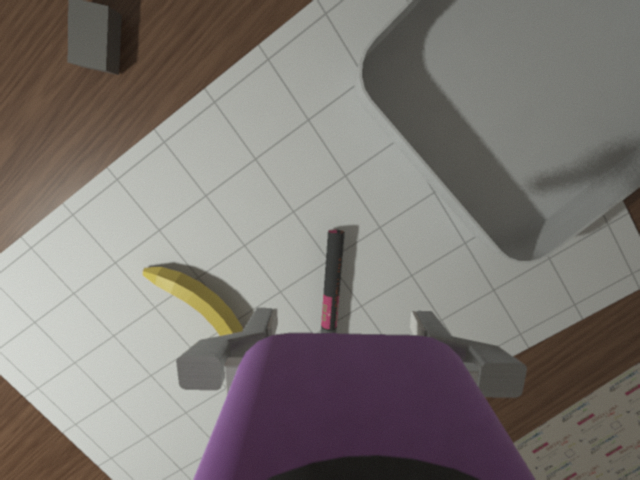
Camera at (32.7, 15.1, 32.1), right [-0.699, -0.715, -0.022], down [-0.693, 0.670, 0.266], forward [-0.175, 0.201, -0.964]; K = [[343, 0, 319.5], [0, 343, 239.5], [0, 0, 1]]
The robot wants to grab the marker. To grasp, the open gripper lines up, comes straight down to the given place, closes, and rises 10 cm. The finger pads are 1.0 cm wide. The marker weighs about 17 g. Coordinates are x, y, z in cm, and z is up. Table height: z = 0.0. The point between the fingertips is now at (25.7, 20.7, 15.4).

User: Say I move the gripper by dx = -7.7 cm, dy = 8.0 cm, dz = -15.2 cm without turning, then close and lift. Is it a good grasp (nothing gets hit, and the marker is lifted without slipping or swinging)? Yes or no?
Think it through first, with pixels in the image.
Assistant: Open fingertips: (298, 342) and (366, 343)
Their height above the table: 0.2 cm
Way in: clear.
The fingers overlap it by 1.4 cm from their tips.
Width at the pads: 1.5 cm
Once gripped, the pads press on it head-on.
Weight: about 17 g
Center of mass: (330, 300), 5.2 cm horizontally from the middle of where it's gripped
The pads can hold that.
Answer: Yes
